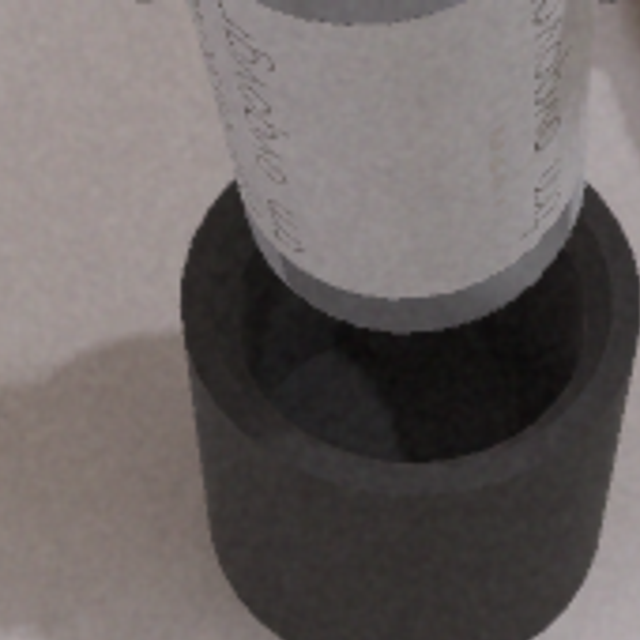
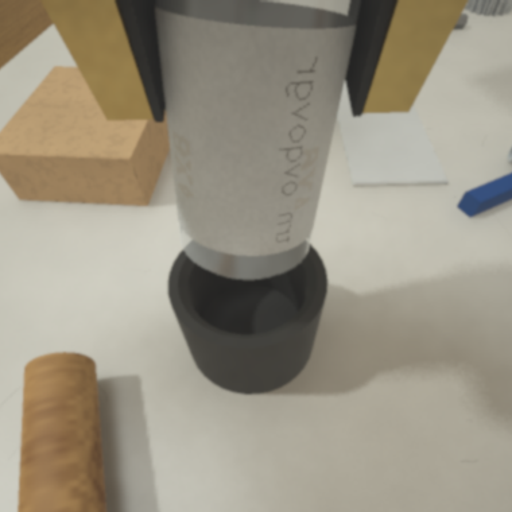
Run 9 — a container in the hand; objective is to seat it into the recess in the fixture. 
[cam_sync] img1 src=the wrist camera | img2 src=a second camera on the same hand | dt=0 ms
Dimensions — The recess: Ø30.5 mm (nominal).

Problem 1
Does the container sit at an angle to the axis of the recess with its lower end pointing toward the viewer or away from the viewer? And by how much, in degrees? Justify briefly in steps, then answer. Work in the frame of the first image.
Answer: If it were straight, the container would be seen about 43° from end-on
It's seen about 32° from end-on
Its tail end leans 43 - 32 = 11° toward the viewer, so its lower end points away from the viewer
=> 11° away
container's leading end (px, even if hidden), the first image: (415, 182)
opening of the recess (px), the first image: (411, 296)
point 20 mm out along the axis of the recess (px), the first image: (417, 111)
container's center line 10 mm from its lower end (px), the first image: (405, 104)
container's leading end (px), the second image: (245, 244)
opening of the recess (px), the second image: (247, 277)
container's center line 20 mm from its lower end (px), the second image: (249, 148)
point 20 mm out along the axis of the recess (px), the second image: (243, 213)
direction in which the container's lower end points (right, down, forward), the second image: [-0.07, 0.68, 0.73]
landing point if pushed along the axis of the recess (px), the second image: (247, 279)
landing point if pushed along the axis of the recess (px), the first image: (411, 289)
